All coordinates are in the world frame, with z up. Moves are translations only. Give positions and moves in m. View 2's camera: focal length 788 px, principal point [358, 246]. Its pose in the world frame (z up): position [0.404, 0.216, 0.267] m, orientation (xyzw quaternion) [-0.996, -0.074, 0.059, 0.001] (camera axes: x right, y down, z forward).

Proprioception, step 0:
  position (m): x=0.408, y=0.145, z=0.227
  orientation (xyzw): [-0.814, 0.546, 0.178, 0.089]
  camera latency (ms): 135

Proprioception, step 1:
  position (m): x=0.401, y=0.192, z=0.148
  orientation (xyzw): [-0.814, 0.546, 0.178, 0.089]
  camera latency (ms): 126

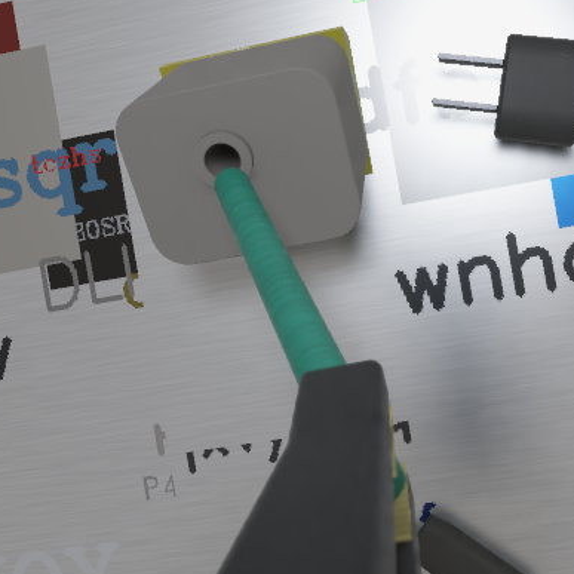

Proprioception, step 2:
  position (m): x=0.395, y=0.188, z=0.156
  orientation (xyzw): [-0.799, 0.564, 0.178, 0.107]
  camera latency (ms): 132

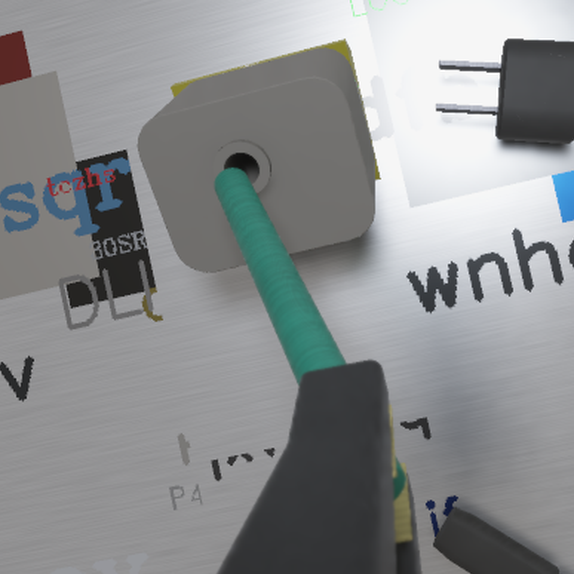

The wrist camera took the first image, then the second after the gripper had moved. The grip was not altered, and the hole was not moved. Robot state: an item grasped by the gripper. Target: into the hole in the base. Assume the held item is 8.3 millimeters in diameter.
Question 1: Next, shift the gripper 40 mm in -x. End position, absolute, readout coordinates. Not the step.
x=0.355, y=0.188, z=0.156
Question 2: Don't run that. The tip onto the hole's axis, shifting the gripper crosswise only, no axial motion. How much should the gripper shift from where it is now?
x=0.001, y=0.000, z=0.000
